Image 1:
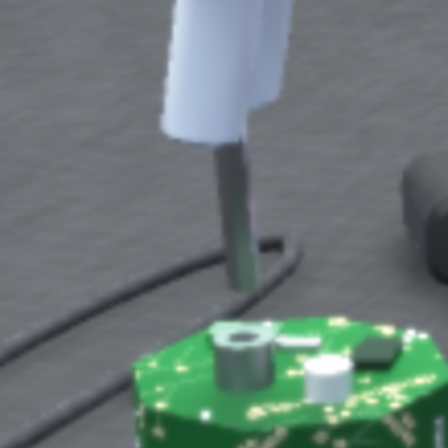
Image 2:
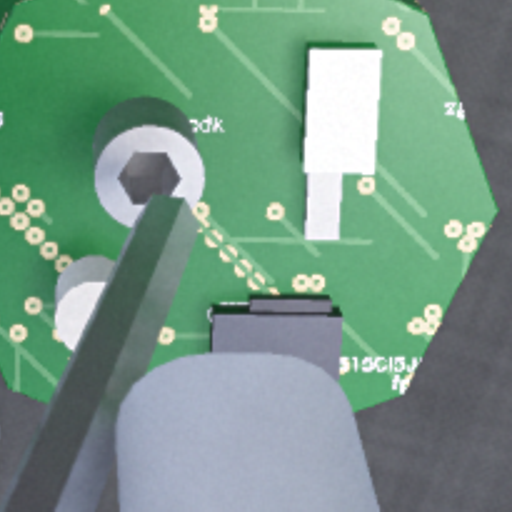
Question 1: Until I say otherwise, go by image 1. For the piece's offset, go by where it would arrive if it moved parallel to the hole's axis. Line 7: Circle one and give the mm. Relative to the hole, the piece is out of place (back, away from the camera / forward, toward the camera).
Back, away from the camera, 0.9 mm

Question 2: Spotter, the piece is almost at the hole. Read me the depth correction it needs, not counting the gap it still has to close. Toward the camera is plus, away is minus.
+0.9 mm

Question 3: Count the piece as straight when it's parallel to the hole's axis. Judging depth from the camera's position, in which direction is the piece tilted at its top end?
Toward the camera's position

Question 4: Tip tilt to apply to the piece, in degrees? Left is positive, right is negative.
+3°

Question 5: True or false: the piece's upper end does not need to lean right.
false

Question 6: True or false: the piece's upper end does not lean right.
true
